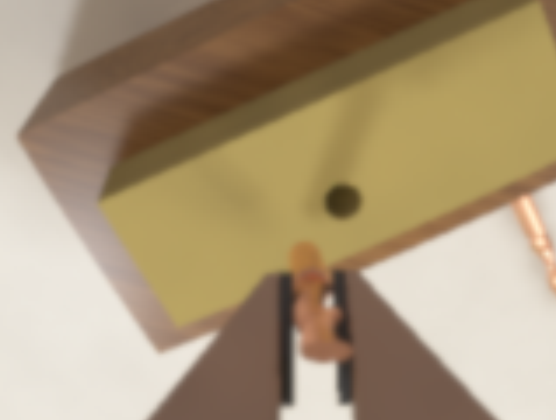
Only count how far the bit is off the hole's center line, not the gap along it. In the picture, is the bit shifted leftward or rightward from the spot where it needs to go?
It's shifted leftward.

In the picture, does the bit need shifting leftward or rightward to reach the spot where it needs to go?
It needs shifting rightward.

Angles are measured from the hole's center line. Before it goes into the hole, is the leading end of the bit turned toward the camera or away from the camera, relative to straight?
away

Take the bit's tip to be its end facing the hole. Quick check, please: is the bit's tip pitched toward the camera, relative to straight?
No

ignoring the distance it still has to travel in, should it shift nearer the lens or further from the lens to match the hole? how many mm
nearer the lens, 6.5 mm

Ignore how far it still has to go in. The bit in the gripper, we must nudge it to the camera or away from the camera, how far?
To the camera, 6.5 mm.

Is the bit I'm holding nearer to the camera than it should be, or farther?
It's farther than it should be.
